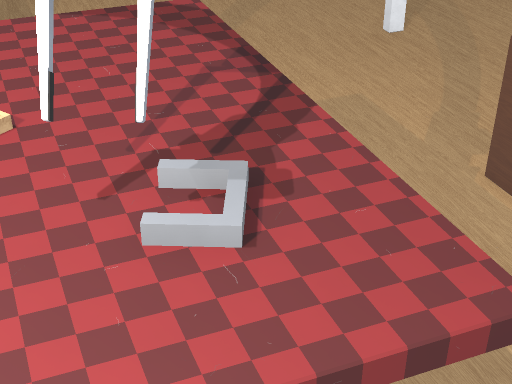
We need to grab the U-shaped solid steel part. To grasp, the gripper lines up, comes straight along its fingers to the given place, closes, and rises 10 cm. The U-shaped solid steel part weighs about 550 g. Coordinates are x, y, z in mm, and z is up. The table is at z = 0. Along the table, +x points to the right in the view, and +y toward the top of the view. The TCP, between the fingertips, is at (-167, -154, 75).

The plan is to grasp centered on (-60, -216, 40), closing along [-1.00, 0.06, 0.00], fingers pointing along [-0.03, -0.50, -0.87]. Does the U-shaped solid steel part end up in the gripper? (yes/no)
no
